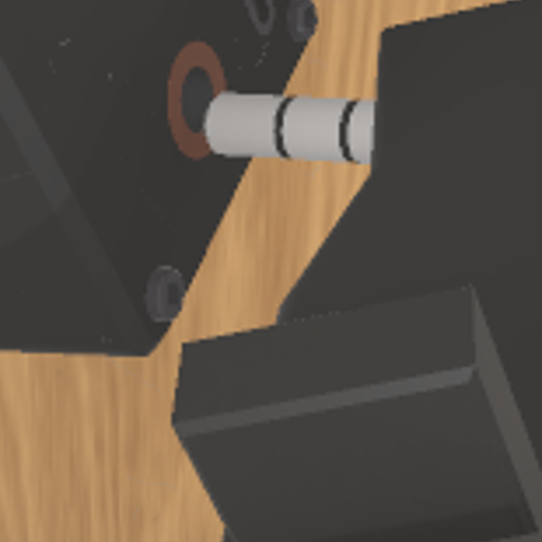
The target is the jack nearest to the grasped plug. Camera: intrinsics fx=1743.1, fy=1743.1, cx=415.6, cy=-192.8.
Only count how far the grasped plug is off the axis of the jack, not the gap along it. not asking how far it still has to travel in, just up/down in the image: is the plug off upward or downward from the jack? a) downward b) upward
a
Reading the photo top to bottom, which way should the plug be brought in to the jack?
Toward the top
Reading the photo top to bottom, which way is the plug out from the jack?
Toward the bottom
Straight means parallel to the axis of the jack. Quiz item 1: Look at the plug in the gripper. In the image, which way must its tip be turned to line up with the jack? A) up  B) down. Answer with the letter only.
B
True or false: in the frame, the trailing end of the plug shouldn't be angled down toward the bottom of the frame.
True
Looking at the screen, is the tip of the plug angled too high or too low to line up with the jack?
Too high
